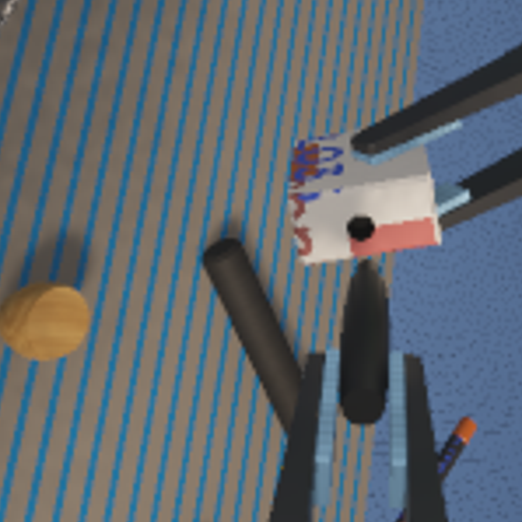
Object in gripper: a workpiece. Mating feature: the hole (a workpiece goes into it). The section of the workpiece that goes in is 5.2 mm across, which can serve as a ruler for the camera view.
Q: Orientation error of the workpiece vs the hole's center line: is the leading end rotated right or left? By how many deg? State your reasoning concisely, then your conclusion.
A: Leading end at [367, 269]
30 mm back along its center line: [364, 356]
If it were straight, that would be at [372, 353]
The difference has a component of 8.2 px left
At about 5.61 px/mm, that's 8.2 / 5.61 = 1.5 mm
Its tail end leans asin(1.5 / 30) = 3° that way, so its leading end points right
So: right, 3 degrees

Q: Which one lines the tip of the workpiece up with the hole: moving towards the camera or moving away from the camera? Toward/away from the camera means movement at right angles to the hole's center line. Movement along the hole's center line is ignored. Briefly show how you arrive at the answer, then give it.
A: Leading end at [367, 269], hole at [361, 228]
Gap along the axis ≈ 10.2 mm
Pushed straight in, it lands at [366, 245]
Its miss has a component of 18.2 px away from the camera
Scale that way ≈ 4.13 px/mm
Offset = 18.2 / 4.13 = 4.4 mm
So: towards
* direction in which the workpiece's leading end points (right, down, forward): [0.00, -0.30, 0.95]
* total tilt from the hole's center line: 3 degrees
